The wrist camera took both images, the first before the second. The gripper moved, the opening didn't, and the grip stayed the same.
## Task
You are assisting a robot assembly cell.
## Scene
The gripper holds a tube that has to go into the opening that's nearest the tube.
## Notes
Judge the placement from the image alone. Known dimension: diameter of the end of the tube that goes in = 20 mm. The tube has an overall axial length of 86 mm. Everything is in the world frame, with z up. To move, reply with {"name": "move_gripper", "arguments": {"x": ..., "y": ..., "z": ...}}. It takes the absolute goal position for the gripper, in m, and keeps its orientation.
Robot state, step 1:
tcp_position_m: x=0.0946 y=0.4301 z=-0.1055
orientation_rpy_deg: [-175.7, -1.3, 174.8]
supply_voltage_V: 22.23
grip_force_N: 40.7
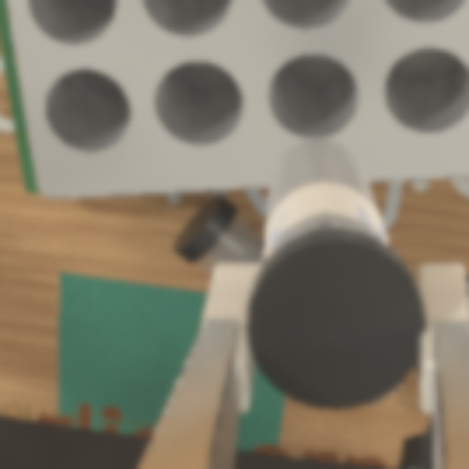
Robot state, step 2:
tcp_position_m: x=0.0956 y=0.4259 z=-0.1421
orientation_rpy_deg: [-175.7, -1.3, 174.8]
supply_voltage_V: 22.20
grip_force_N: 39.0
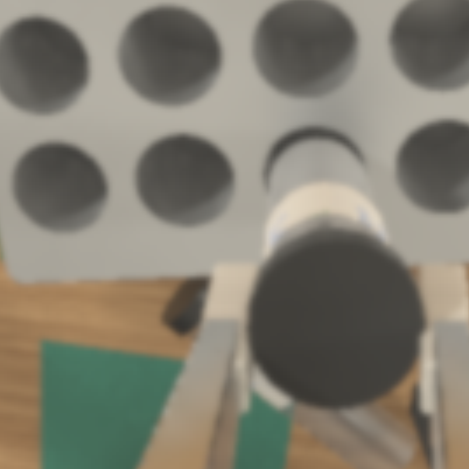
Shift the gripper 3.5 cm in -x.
{"name": "move_gripper", "arguments": {"x": 0.0606, "y": 0.4259, "z": -0.1421}}
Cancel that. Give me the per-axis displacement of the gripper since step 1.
x=0.0010 y=-0.0042 z=-0.0366
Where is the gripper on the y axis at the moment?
0.4259 m
